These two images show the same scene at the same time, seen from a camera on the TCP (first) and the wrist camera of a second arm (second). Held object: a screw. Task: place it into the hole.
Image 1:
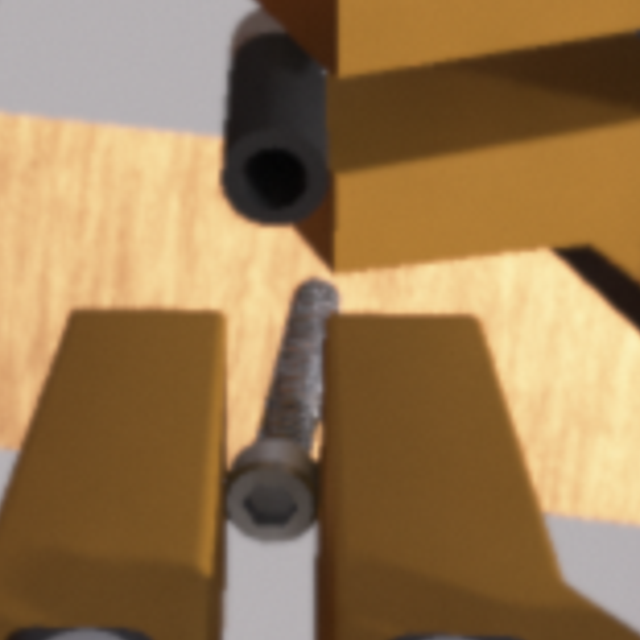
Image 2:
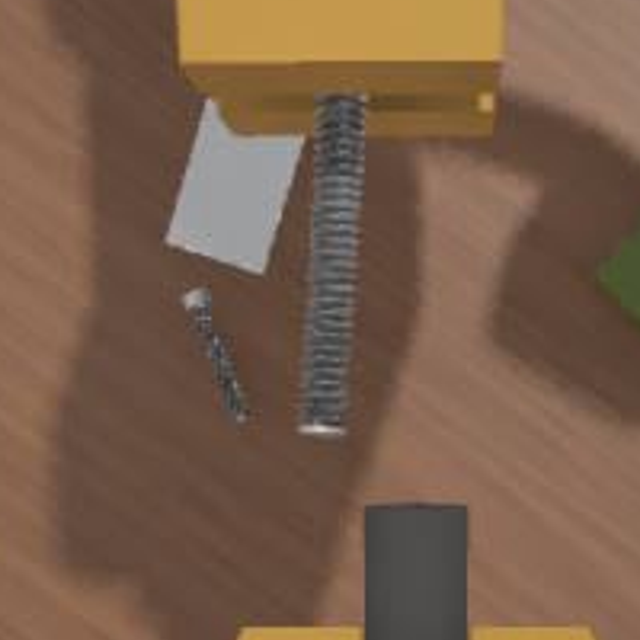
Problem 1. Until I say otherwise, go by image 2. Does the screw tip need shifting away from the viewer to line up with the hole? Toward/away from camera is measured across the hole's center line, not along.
yes
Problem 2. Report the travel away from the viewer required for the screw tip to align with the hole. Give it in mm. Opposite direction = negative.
3.1
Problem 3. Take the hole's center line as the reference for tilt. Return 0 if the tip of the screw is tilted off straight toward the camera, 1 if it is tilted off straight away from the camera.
0
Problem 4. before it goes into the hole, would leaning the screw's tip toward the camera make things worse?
yes
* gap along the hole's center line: 5.8 mm
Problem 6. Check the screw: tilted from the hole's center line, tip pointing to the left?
yes
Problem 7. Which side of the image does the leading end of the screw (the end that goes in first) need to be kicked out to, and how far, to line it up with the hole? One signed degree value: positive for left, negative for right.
-4°
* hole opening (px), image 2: (415, 506)
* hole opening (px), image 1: (273, 179)
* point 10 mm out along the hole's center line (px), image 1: (272, 240)
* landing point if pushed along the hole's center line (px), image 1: (316, 262)
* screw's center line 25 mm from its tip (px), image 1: (278, 467)
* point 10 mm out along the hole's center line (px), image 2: (415, 379)
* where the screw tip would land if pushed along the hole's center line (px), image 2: (322, 509)
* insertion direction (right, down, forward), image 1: [0.01, -0.56, 0.83]
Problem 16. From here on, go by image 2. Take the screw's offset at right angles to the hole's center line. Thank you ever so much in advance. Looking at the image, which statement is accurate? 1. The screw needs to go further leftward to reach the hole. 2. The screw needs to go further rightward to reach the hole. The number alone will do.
2
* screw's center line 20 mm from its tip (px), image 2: (338, 169)
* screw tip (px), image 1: (316, 298)
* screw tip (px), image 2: (321, 434)
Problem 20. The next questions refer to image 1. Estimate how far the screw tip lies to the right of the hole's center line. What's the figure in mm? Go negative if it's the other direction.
3.3
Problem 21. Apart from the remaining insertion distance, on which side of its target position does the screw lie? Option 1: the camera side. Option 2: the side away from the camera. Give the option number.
2
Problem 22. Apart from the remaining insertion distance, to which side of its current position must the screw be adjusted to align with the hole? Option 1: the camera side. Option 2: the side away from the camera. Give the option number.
1
